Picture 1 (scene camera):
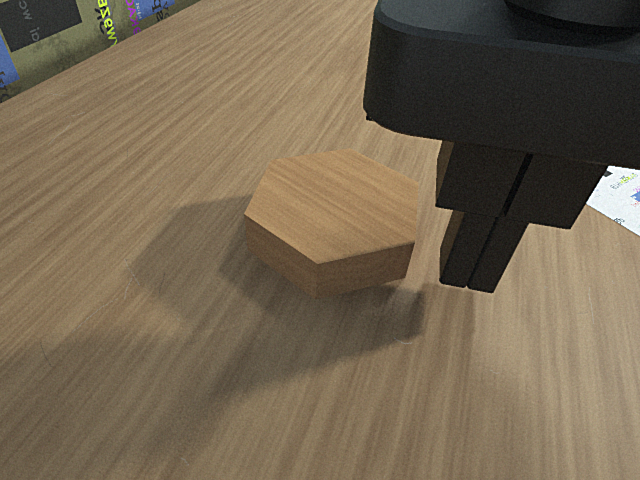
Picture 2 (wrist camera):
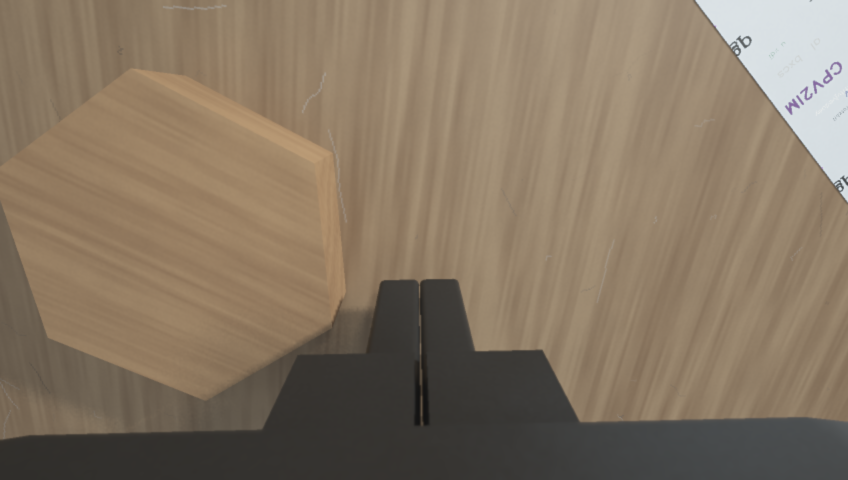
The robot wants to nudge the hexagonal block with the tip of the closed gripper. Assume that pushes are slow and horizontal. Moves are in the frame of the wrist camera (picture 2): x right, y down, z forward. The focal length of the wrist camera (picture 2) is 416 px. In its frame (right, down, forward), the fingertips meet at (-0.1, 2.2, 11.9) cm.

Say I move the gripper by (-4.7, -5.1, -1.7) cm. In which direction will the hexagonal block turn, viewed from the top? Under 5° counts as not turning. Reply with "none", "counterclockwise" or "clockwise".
counterclockwise

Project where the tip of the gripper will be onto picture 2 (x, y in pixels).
(226, 121)
